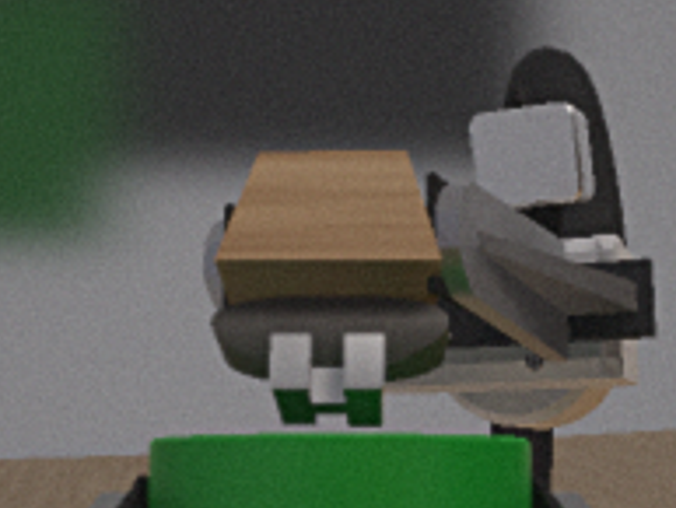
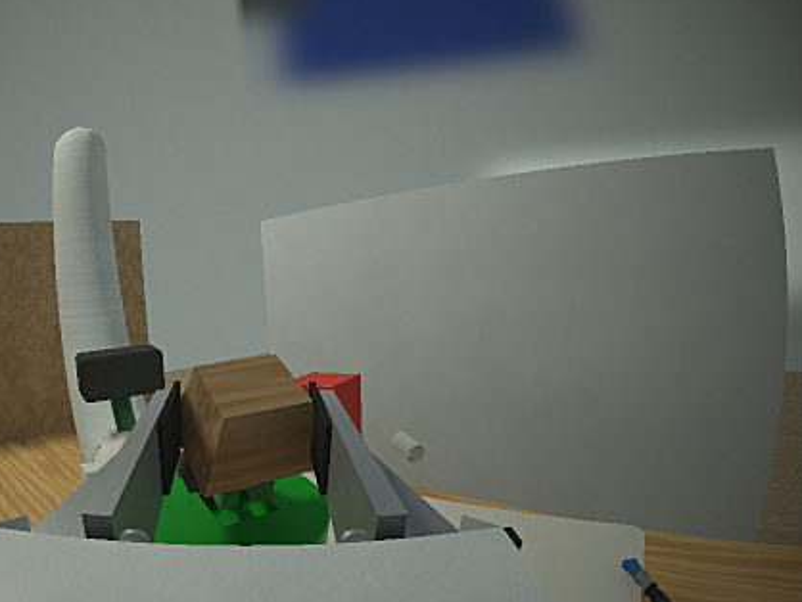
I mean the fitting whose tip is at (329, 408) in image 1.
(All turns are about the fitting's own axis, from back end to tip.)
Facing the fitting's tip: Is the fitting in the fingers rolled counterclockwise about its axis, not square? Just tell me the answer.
No

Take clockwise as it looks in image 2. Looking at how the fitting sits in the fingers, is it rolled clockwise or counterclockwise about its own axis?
Counterclockwise
